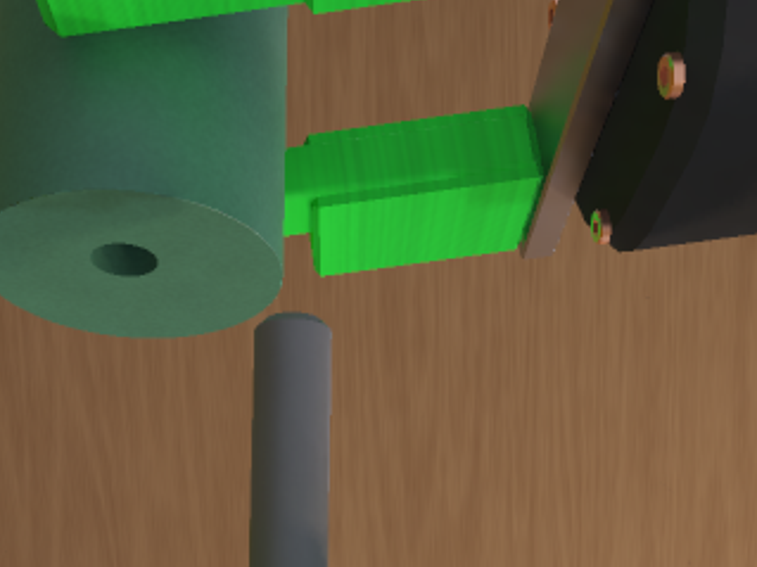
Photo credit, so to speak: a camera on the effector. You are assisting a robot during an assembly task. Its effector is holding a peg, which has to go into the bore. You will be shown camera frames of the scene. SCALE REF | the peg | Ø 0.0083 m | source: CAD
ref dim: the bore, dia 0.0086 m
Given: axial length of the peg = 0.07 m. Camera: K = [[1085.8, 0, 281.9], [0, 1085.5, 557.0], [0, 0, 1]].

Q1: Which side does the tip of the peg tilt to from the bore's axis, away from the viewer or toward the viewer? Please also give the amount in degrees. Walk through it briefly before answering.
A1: If it were straight, the peg would be seen about 65° from end-on
It's seen about 71° from end-on
Its rear end leans 71 - 65 = 6° away from the viewer, so its tip points toward the viewer
Answer: 6° toward
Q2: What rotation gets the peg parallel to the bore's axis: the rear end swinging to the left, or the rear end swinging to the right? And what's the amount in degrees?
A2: 0°
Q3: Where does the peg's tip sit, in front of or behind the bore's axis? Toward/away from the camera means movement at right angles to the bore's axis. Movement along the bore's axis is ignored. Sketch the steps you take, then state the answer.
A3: Tip at (293, 321), bore at (124, 260)
Gap along the axis ≈ 17.0 mm
Pushed straight in, it lands at (295, 179)
Its miss has a component of 90.8 px toward the viewer
Scale that way ≈ 4.39 px/mm
Offset = 90.8 / 4.39 = 20.7 mm
Answer: In front
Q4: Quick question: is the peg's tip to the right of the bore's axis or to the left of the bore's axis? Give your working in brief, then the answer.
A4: Tip at (293, 321), bore at (124, 260)
Gap along the axis ≈ 17.0 mm
Pushed straight in, it lands at (295, 179)
Its miss has a component of 167.2 px to the right
Scale that way ≈ 8.41 px/mm
Offset = 167.2 / 8.41 = 19.9 mm
Answer: Right
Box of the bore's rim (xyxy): [90, 243, 158, 276]
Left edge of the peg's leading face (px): (264, 320)
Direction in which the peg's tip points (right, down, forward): [0.02, -0.99, 0.11]
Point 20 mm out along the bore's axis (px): (116, 407)
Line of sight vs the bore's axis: 62°
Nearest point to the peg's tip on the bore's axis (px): (117, 385)
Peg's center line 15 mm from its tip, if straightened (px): (291, 454)
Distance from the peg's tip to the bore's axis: 28.7 mm
